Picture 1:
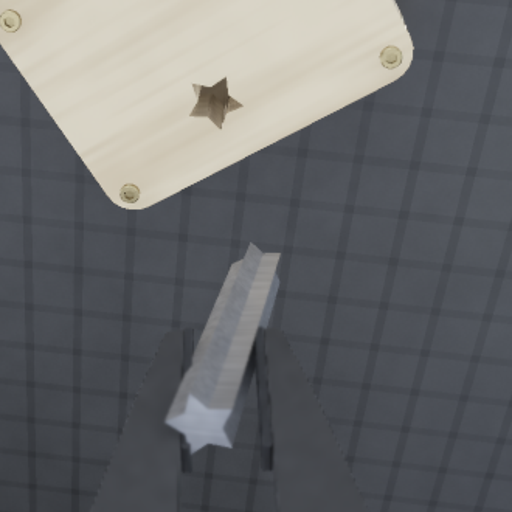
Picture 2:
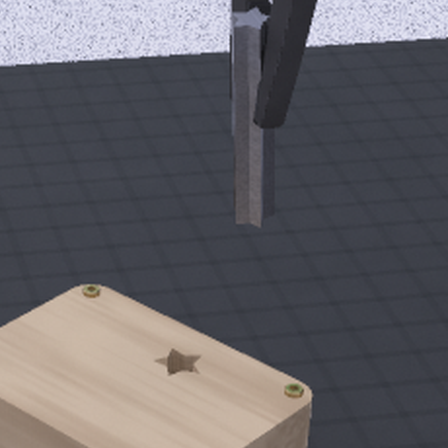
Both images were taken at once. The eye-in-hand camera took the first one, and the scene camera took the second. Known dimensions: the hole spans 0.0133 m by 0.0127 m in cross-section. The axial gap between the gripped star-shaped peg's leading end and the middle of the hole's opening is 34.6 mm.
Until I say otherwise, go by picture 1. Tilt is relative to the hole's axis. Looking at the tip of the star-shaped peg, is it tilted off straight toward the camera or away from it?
Away
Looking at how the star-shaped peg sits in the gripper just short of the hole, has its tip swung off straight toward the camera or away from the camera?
Its tip has swung 6° away from the camera.
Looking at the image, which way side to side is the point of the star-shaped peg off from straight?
Right
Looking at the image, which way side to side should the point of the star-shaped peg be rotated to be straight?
Left
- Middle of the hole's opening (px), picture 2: (178, 362)
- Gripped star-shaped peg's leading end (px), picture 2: (252, 215)
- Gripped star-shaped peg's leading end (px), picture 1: (258, 266)
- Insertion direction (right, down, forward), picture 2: [-0.02, 0.88, 0.47]
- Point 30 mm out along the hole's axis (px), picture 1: (203, 155)
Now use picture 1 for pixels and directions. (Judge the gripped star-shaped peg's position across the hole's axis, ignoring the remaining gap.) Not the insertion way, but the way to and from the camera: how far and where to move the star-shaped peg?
21.6 mm closer to the camera
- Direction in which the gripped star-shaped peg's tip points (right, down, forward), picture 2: [0.07, 0.80, 0.59]
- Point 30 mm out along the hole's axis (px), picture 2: (185, 264)
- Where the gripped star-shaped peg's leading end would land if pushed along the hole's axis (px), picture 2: (243, 327)
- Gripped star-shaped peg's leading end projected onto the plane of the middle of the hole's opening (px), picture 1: (263, 193)
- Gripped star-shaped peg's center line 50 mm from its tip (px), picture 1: (214, 389)
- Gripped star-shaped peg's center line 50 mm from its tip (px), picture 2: (251, 54)
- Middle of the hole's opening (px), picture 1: (214, 102)
